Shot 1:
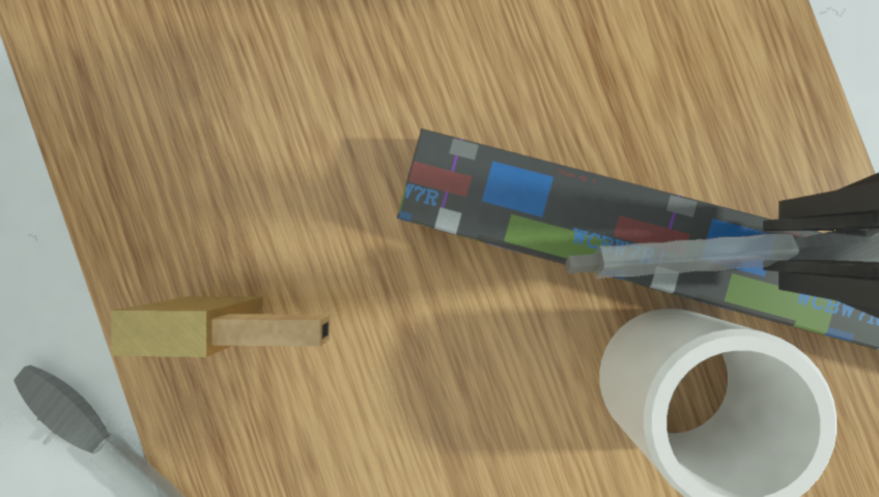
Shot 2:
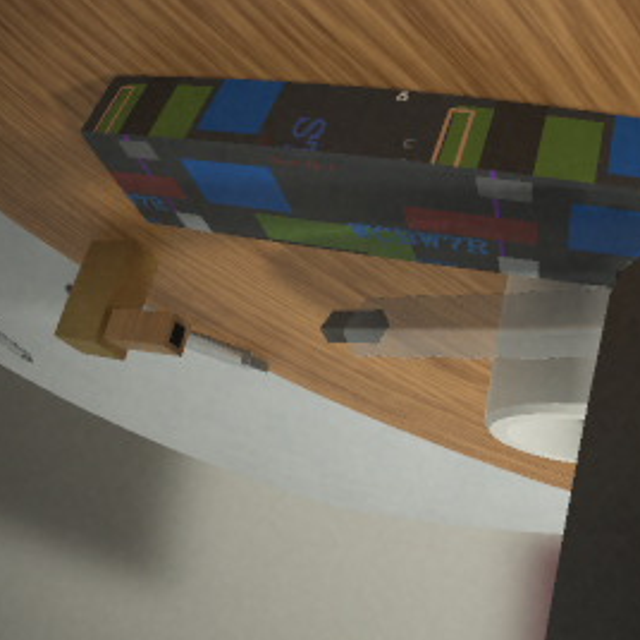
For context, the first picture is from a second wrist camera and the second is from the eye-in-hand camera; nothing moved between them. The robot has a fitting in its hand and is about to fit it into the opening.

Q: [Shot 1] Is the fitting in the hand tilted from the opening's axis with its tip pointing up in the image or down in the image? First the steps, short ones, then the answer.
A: Tip at (567, 264)
50 mm back along its center line: (795, 248)
If it were straight, that would be at (796, 265)
The difference has a component of 16.6 px up in the image
At about 4.51 px/mm, that's 16.6 / 4.51 = 3.7 mm
Its tail end leans asin(3.7 / 50) = 4° that way, so its tip points down in the image
=> Down
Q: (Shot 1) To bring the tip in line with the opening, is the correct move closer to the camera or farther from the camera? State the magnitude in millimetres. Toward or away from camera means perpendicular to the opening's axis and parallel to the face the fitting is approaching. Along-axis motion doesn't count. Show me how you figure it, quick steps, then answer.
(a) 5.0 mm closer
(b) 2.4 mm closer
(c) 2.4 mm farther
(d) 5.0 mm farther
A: Shot 1: tip at (567, 264), opening at (325, 330)
Shot 2: tip at (329, 326), opening at (177, 334)
Let g be the gap along the axis, d the offset away from shot 1's camera, and s the offset downward in shot 1
s ≈ -15.7 mm
In shot 1 it looks 52.5 mm out along the axis: 0.95 g + 0.31 d + 0.02 s = 52.5
In shot 2 it looks -3.1 mm across the axis (down is positive): -0.88 d + 0.48 s = -3.1
Solving: g = 57.2 mm, d = -5.0 mm
=> d
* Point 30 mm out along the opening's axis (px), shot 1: (448, 331)
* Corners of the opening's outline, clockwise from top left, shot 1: (322, 325), (328, 321), (328, 334), (322, 339)
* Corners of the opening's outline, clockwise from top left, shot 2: (175, 321), (185, 328), (179, 347), (169, 341)
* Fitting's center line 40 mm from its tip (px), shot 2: (583, 323)
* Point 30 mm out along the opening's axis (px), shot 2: (270, 343)
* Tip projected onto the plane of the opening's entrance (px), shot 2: (121, 312)
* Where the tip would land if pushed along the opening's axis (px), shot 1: (320, 264)
